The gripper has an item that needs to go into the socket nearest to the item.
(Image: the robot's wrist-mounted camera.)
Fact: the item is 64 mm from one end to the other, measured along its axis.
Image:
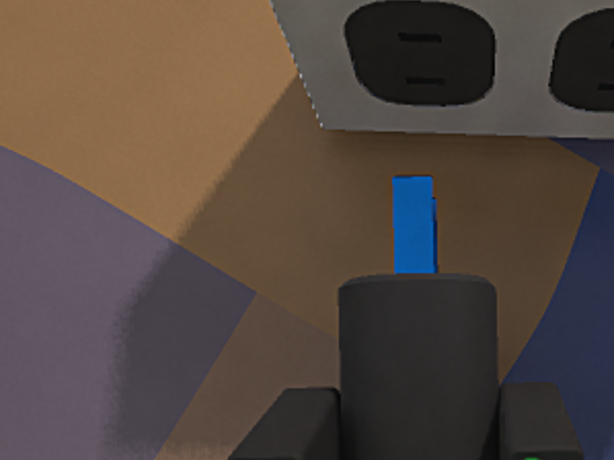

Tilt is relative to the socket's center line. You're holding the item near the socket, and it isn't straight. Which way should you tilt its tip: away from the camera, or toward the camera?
away

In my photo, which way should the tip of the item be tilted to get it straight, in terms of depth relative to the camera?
Away from the camera

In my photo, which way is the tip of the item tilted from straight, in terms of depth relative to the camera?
Toward the camera

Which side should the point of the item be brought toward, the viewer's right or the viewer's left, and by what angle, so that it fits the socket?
The viewer's right, 4°
